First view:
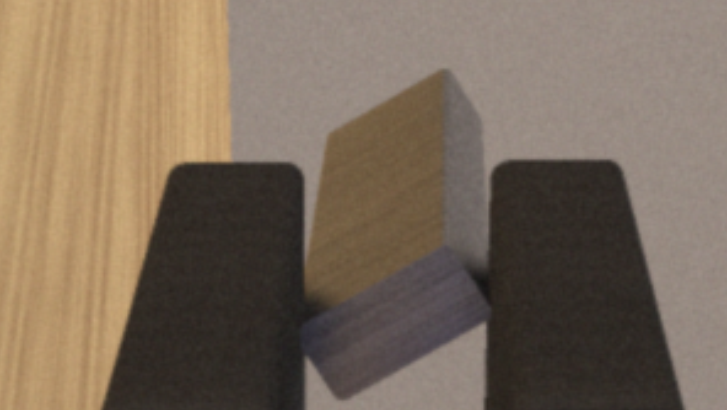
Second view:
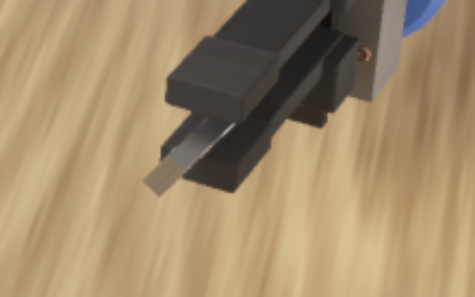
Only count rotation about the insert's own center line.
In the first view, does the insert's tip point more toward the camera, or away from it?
away

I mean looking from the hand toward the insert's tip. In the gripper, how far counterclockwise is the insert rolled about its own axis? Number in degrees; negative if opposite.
32

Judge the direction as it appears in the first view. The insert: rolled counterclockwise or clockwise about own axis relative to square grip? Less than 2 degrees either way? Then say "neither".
counterclockwise

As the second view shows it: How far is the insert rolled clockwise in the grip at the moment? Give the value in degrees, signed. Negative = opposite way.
32
